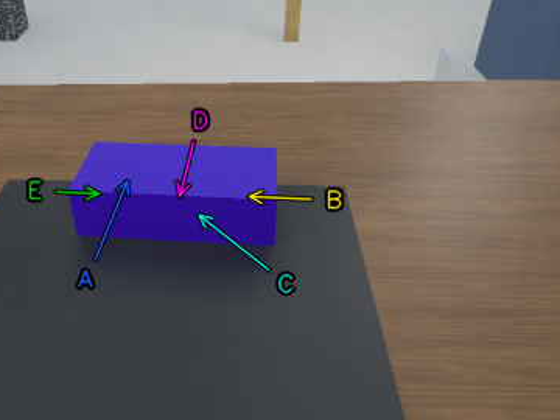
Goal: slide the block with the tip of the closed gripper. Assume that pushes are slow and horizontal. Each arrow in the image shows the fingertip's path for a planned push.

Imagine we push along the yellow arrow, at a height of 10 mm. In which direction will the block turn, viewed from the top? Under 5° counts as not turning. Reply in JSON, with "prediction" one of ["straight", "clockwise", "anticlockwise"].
{"prediction": "straight"}
